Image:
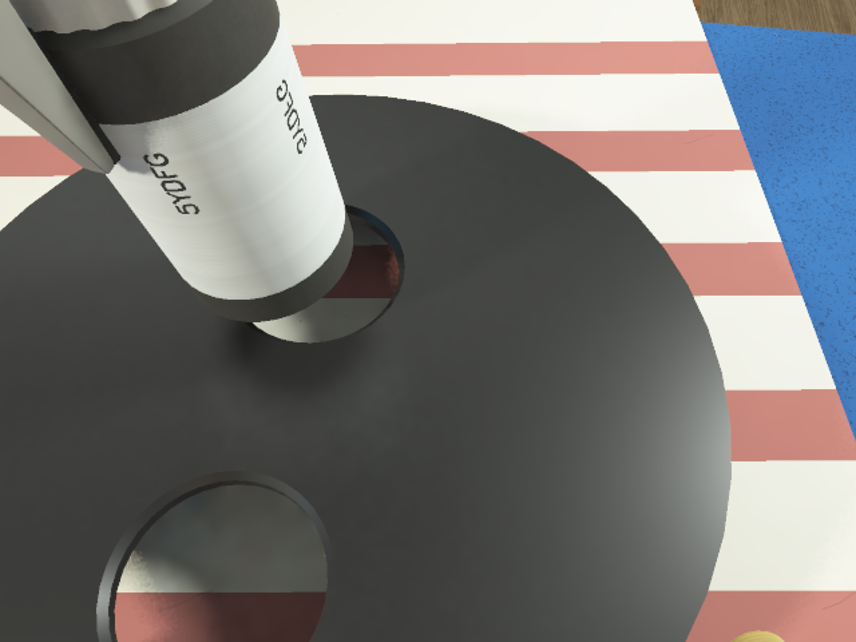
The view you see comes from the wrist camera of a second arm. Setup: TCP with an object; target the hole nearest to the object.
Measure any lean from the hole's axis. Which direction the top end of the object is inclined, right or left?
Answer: It is inclined to the left.
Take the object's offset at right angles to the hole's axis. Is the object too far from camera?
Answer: No
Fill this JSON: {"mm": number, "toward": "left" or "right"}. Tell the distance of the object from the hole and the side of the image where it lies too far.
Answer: {"mm": 9.6, "toward": "left"}
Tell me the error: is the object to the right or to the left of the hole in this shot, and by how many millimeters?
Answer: To the left, 9.6 millimeters
